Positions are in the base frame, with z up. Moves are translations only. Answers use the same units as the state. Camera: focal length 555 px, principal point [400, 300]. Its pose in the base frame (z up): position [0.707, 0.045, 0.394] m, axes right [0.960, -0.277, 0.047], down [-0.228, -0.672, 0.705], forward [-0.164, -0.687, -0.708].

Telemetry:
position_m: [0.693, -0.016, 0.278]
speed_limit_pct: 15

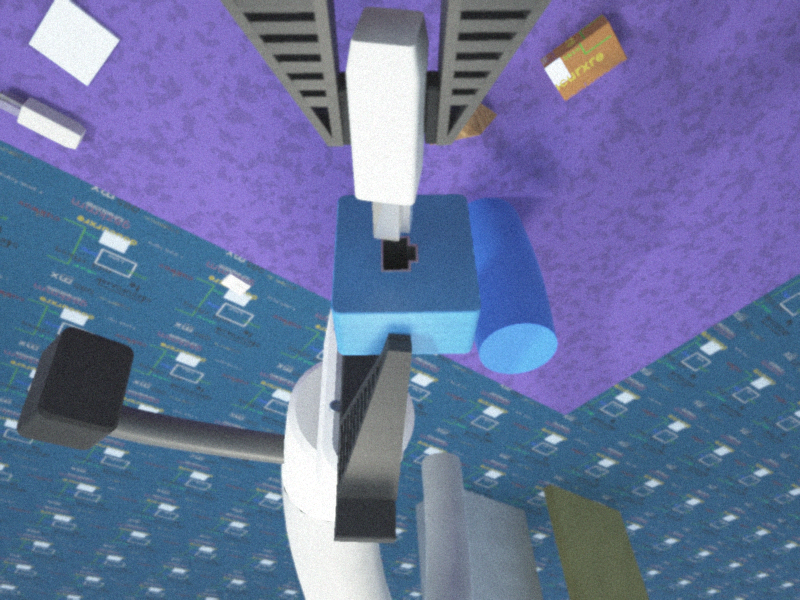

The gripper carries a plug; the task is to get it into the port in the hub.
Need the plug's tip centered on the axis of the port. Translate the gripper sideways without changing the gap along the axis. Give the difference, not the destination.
[0.001, 0.000, 0.000]
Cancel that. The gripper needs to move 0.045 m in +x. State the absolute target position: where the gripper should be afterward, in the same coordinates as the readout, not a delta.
[0.738, -0.016, 0.278]
